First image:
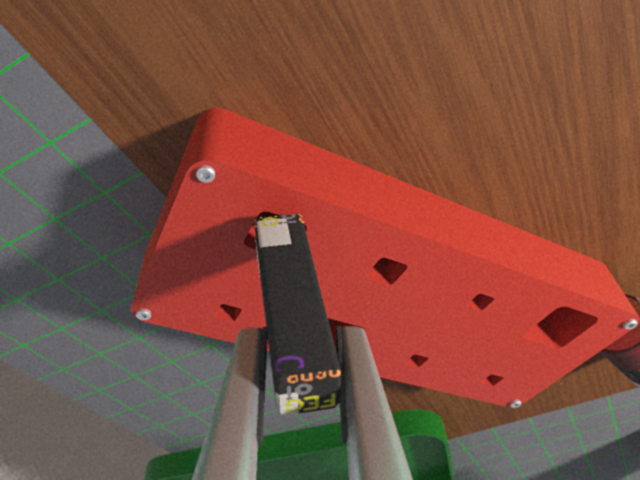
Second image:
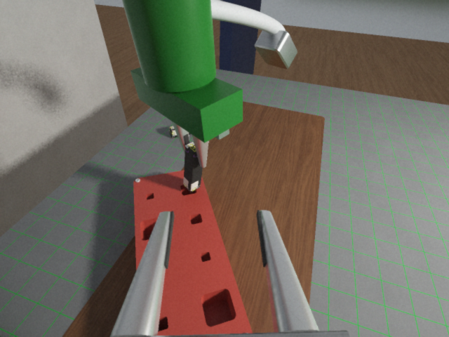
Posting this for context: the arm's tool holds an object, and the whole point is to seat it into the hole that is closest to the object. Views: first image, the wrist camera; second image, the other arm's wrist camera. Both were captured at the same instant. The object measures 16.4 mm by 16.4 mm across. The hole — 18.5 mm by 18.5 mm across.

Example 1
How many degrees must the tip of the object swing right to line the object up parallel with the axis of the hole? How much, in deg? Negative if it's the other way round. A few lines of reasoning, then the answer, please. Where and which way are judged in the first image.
Tip at (278, 233)
50 mm back along its center line: (300, 348)
If it were straight, that would be at (280, 356)
The difference has a component of 19.9 px right
At about 3.69 px/mm, that's 19.9 / 3.69 = 5.4 mm
Its rear end leans asin(5.4 / 50) = 6° that way, so its tip points left
Answer: 6
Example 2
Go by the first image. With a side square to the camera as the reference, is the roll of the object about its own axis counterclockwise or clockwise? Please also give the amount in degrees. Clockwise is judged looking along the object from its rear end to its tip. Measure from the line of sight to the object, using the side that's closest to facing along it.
Clockwise, 6°
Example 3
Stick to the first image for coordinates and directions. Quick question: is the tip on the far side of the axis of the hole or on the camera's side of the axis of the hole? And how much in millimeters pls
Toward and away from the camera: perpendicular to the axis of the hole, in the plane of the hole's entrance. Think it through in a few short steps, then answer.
The first image: tip at (278, 233), hole at (275, 235)
The second image: tip at (191, 185), hole at (188, 189)
Let g be the gap along the axis, d the offset away from the first image's camera, and s the offset to the right in the first image
s ≈ 1.2 mm
In the first image it looks -0.8 mm out along the axis: 0.68 g + 0.73 d = -0.8
In the second image it looks 3.6 mm out along the axis: 0.69 g - 0.37 d - 0.62 s = 3.6
Solving: g = 3.8 mm, d = -4.6 mm
Answer: Camera's side, 4.6 mm
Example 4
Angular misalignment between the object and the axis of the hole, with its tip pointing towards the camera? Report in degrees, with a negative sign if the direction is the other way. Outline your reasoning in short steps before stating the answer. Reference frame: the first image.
If it were straight, the object would be seen about 43° from end-on
It's seen about 40° from end-on
Its rear end leans 43 - 40 = 3° towards the camera, so its tip points away from the camera
Answer: -3
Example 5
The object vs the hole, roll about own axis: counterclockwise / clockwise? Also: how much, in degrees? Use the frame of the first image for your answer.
Counterclockwise, 26°
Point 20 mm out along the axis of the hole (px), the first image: (275, 276)
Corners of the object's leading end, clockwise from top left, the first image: (256, 218), (299, 214), (299, 246), (259, 251)
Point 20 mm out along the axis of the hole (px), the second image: (187, 177)
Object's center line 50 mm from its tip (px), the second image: (194, 156)
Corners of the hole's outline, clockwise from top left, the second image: (180, 185), (194, 182), (197, 193), (182, 195)
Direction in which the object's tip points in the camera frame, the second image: [-0.15, 0.70, 0.69]
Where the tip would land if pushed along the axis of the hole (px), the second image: (192, 188)
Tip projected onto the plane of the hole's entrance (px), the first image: (278, 225)
